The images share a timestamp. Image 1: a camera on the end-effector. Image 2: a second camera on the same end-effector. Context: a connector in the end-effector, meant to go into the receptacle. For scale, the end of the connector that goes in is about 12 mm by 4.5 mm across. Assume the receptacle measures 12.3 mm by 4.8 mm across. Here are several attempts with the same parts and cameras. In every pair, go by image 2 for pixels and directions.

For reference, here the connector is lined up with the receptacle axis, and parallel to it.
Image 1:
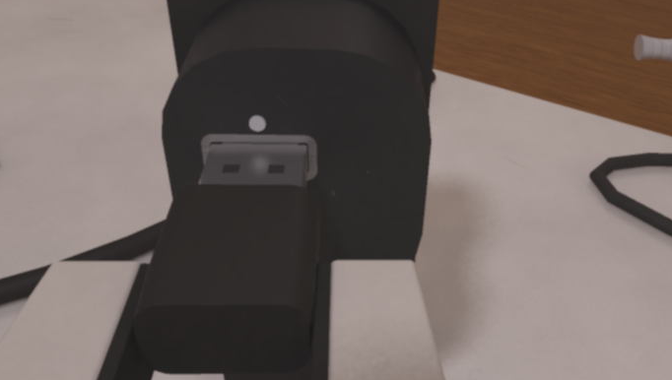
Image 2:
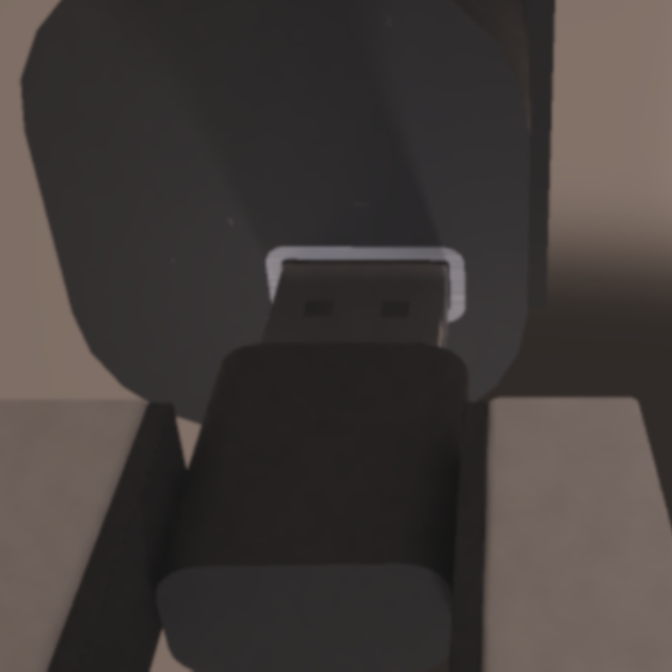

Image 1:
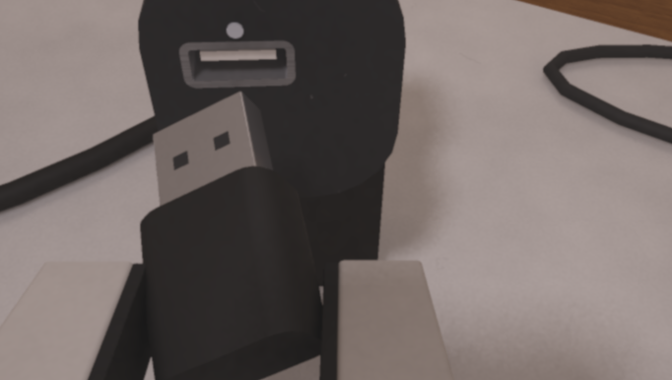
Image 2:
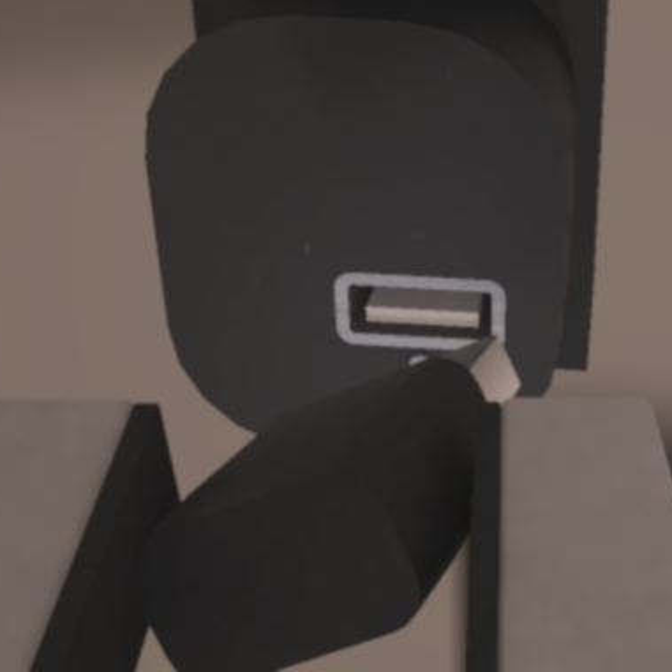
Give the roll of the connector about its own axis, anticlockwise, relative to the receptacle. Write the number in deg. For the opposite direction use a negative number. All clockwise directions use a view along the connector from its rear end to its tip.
28
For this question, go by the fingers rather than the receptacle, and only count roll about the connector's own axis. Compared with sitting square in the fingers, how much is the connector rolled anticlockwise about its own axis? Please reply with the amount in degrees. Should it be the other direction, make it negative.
25
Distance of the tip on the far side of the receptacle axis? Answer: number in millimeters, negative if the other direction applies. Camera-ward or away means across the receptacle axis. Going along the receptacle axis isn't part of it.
-1.2
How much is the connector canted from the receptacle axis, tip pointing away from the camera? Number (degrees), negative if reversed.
10
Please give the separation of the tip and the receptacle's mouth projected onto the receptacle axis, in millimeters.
11.4 mm

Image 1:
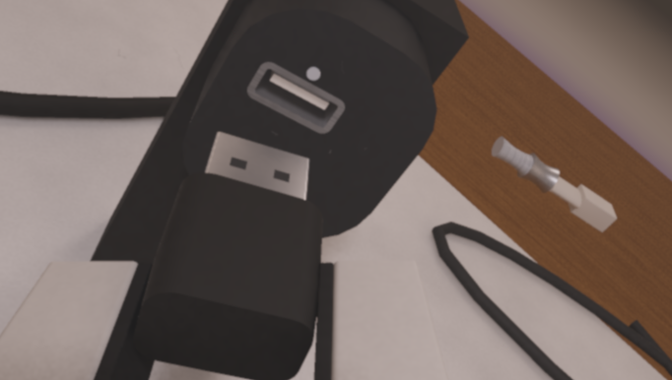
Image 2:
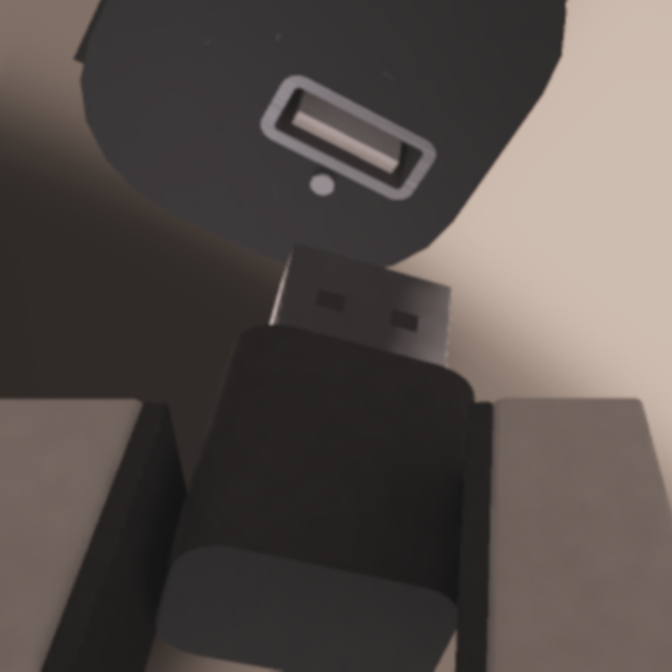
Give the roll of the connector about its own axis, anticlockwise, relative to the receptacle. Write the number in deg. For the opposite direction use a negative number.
11
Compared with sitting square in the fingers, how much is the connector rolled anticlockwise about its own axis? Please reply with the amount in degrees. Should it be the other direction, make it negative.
-20
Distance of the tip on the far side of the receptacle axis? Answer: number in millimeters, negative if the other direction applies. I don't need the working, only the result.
0.8
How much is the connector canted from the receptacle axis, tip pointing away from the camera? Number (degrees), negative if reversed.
0
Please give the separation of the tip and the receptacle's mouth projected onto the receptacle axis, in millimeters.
19.1 mm

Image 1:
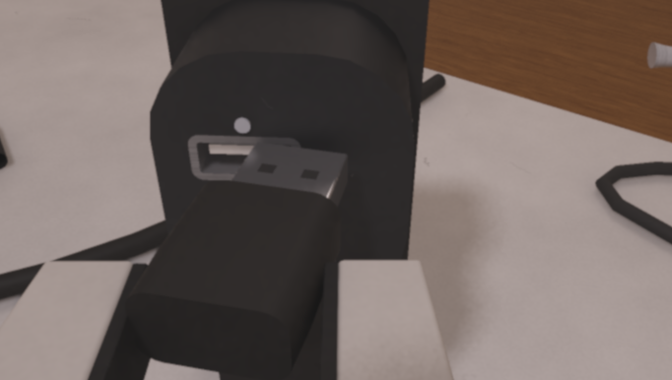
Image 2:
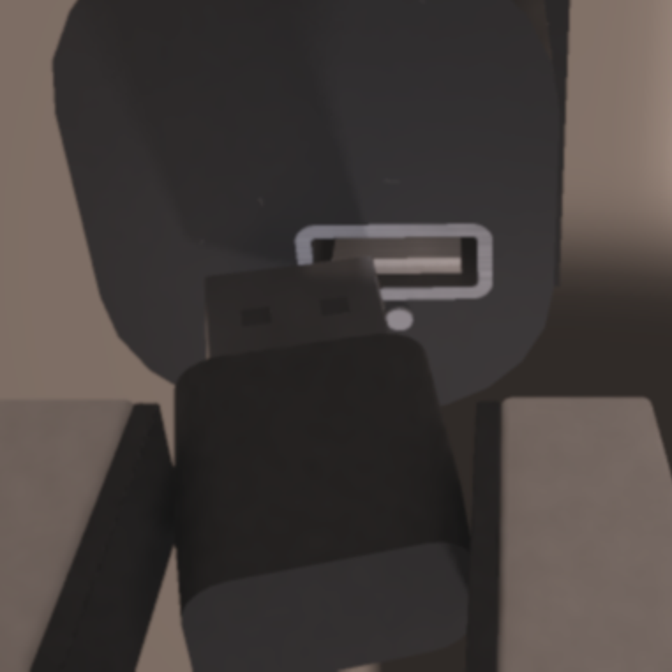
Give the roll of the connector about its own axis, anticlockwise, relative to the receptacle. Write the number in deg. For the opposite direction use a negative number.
0
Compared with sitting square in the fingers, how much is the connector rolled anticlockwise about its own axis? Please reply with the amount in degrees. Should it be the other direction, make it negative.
0
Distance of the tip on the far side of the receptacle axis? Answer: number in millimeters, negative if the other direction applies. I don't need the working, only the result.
2.3
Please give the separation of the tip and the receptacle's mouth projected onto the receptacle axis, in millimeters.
1.7 mm

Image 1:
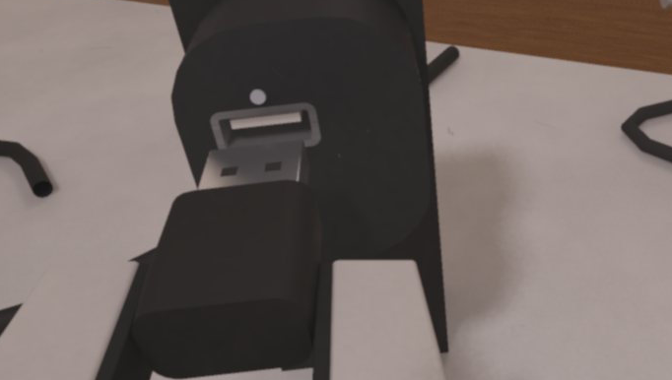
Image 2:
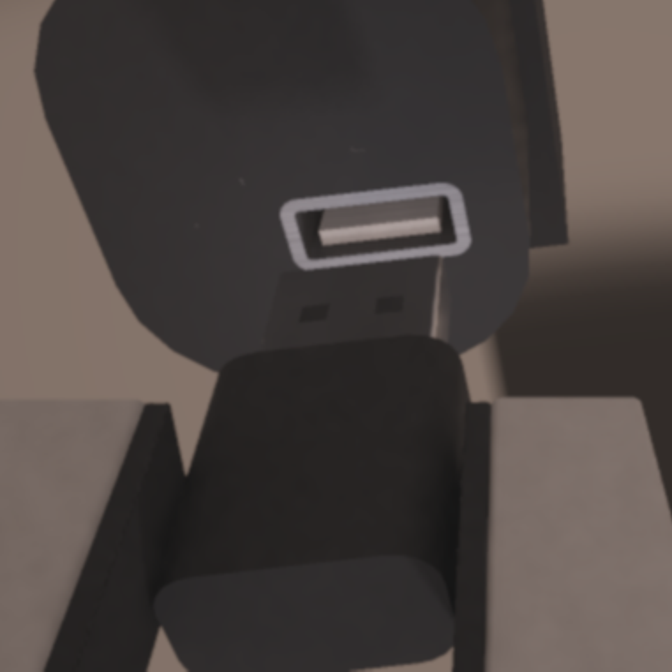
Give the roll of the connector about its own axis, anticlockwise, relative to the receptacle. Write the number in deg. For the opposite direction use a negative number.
0
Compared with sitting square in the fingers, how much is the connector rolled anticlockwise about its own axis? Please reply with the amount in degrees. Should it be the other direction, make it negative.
8
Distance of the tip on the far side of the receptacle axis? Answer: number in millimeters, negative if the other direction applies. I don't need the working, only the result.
0.1
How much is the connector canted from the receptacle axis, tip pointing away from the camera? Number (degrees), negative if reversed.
0
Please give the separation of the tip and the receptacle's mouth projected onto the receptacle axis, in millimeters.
7.5 mm
